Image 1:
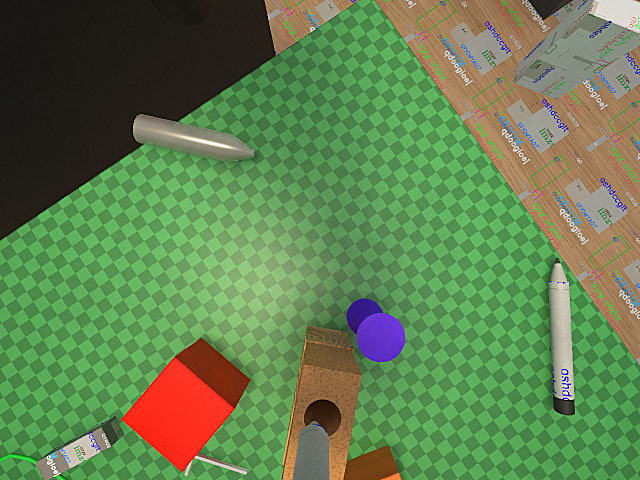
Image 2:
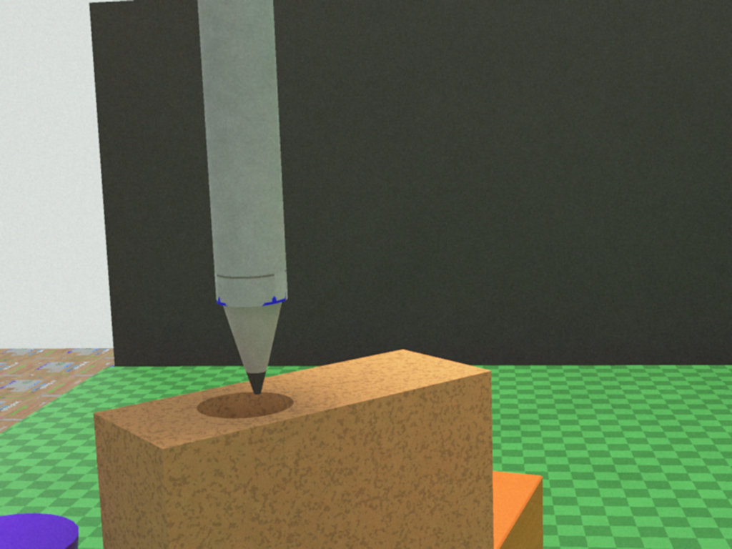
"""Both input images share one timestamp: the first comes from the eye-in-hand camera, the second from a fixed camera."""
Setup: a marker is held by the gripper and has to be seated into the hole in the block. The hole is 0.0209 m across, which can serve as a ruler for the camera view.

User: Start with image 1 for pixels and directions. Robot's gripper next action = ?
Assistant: Move the marker 4.3 mm right. Then slide it straight in.
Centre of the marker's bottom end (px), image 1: x=314, y=420
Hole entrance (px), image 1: x=322, y=418
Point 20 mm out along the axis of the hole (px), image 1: x=323, y=437
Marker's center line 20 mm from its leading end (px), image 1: x=313, y=439
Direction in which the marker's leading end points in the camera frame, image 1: [0.01, 0.07, 1.00]
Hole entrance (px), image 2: x=245, y=404
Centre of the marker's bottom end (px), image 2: x=257, y=393
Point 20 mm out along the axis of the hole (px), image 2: x=240, y=313
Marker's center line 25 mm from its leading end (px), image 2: x=251, y=277
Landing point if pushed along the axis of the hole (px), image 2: x=258, y=407
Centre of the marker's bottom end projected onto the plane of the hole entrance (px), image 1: x=314, y=418
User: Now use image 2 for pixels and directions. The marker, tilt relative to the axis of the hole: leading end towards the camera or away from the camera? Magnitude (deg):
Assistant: 2 degrees away
